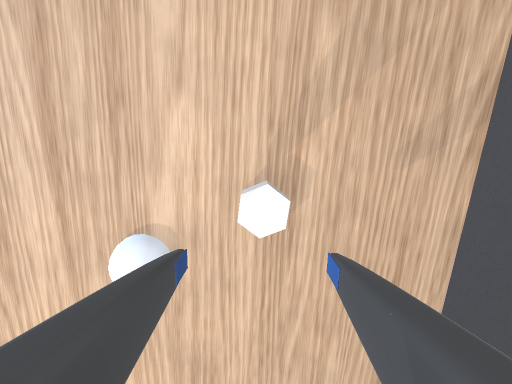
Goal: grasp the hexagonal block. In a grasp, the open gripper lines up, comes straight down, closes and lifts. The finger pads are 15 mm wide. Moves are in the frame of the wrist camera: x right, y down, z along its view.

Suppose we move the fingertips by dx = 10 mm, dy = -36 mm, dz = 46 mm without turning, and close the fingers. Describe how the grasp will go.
It's held firmly, and lifts cleanly.

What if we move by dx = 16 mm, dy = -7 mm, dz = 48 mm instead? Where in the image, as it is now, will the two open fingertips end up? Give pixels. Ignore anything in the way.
(221, 235) and (327, 237)

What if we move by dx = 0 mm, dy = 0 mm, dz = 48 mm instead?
(204, 242) and (309, 244)

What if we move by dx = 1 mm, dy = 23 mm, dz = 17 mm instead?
(195, 280) and (320, 284)

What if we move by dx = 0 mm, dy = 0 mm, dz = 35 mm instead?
(200, 246) and (313, 248)

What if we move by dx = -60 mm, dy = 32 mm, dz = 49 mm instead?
(141, 275) and (245, 278)

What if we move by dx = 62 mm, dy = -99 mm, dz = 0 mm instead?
(274, 119) and (414, 122)

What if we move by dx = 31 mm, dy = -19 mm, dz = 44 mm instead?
(236, 222) and (344, 225)

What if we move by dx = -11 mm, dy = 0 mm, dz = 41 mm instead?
(190, 244) and (299, 246)
